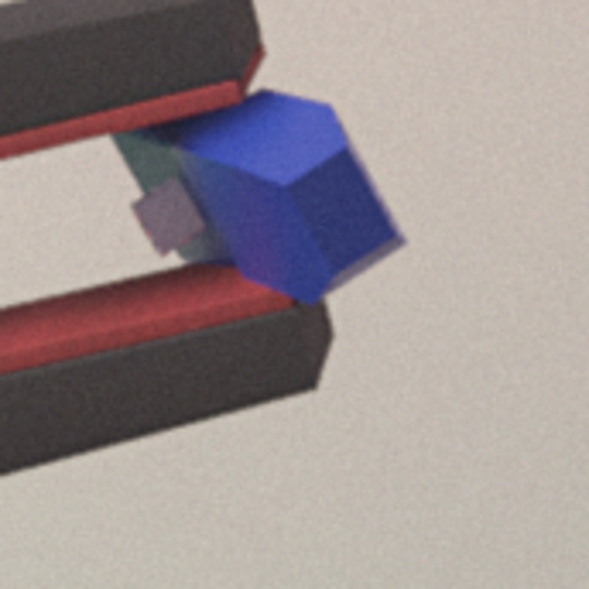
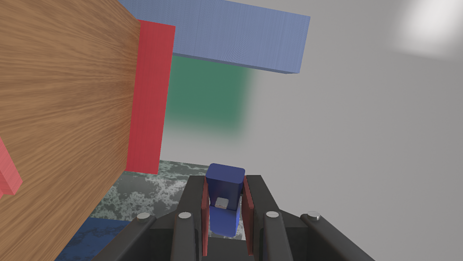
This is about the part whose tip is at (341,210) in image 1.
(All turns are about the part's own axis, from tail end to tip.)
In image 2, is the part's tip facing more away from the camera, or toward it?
away
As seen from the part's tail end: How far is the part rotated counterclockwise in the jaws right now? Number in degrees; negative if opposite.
-15
